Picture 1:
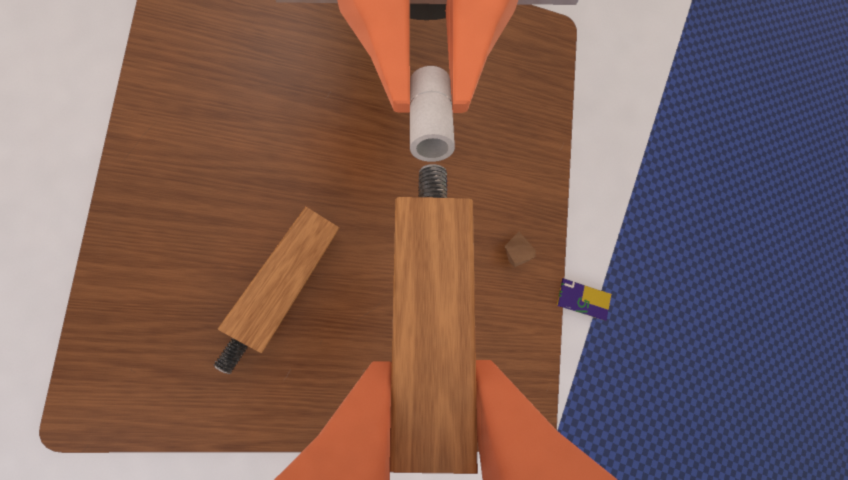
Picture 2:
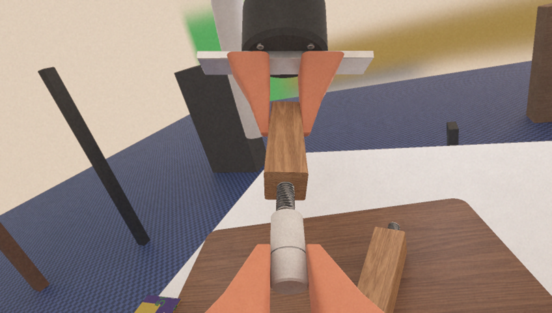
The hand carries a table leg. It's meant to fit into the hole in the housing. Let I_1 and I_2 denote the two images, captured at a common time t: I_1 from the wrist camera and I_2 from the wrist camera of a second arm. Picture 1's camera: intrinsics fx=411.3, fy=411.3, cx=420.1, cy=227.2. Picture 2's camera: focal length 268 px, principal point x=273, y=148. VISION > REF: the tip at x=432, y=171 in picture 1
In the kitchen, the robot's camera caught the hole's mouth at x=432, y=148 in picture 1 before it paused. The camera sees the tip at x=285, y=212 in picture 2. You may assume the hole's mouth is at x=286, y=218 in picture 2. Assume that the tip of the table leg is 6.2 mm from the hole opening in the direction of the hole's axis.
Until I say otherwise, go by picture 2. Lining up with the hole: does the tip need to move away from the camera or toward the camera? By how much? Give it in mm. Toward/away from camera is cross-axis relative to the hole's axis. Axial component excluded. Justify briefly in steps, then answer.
Picture 2: tip at x=285, y=212, hole at x=286, y=218
Picture 1: tip at x=432, y=171, hole at x=432, y=148
Let g be the gap along the axis, d the offset away from picture 2's camera, and s the offset to the right in picture 2
s ≈ -0.5 mm
In picture 2 it looks 2.6 mm out along the axis: 0.84 g - 0.55 d = 2.6
In picture 1 it looks 7.9 mm out along the axis: 0.8 g + 0.6 d - 0.07 s = 7.9
Solving: g = 6.2 mm, d = 4.8 mm
So: toward, 4.8 mm
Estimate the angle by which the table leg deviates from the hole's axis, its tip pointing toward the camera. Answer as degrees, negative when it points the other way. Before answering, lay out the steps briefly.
Tip at x=285, y=212
50 mm back along its center line: x=285, y=147
If it were straight, that would be at x=282, y=146
The difference has a component of 0.7 px away from the camera
At about 1.15 px/mm, that's 0.7 / 1.15 = 0.6 mm
Its back end leans asin(0.6 / 50) = 1° that way, so its tip points toward the camera
So: 1
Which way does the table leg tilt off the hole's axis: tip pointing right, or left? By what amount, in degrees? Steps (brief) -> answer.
Tip at x=285, y=212
50 mm back along its center line: x=285, y=147
If it were straight, that would be at x=282, y=146
The difference has a component of 2.4 px right
At about 1.55 px/mm, that's 2.4 / 1.55 = 1.5 mm
Its back end leans asin(1.5 / 50) = 2° that way, so its tip points left
So: left, 2°
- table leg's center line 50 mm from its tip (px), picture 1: x=432, y=315
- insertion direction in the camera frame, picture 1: [-0.02, -0.90, 0.44]
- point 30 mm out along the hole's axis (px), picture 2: x=284, y=171
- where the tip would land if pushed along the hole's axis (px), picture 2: x=285, y=223
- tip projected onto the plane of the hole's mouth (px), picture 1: x=432, y=157
